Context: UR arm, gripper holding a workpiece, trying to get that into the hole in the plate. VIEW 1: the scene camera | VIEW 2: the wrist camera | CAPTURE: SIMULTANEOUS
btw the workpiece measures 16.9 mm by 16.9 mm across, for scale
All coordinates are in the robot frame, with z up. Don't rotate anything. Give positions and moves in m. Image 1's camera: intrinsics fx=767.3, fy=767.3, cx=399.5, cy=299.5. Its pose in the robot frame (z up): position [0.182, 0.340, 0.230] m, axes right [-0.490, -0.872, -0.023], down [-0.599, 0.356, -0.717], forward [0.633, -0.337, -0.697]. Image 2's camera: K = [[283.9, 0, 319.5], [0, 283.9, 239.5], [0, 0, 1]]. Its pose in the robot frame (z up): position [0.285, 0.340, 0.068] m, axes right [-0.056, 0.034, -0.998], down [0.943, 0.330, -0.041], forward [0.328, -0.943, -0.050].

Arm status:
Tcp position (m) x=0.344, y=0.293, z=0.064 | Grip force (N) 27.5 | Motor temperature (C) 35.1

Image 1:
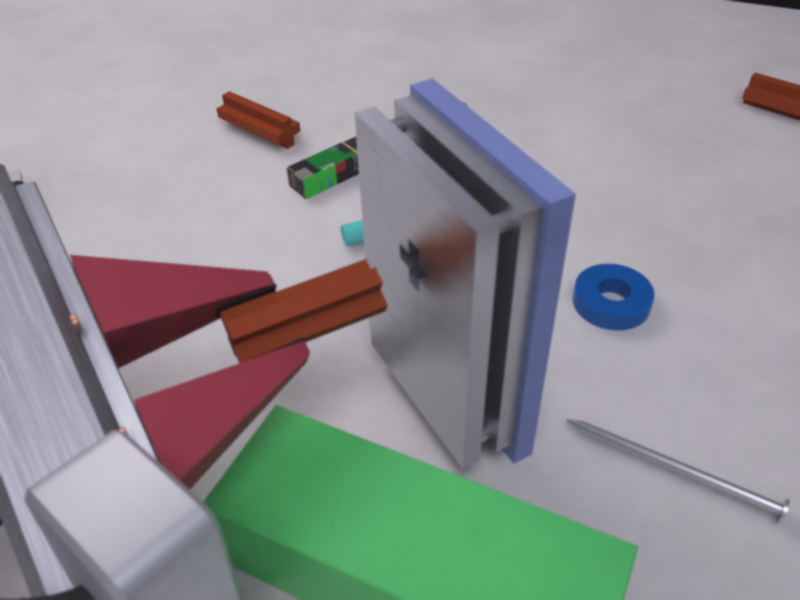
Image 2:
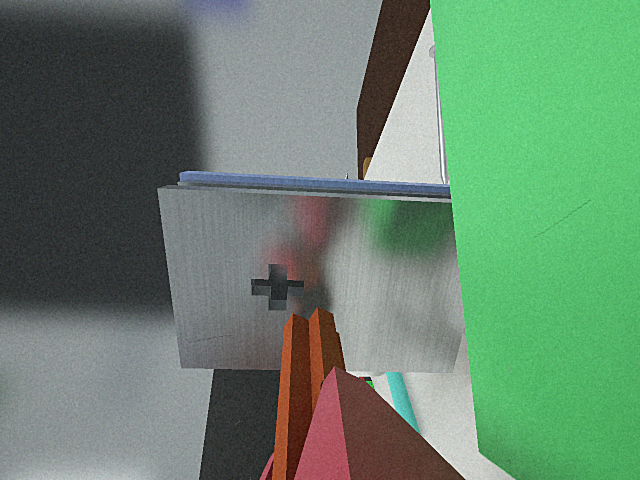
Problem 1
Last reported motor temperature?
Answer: 35.1 C
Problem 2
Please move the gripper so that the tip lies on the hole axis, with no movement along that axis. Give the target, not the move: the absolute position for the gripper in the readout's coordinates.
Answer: x=0.334, y=0.293, z=0.076
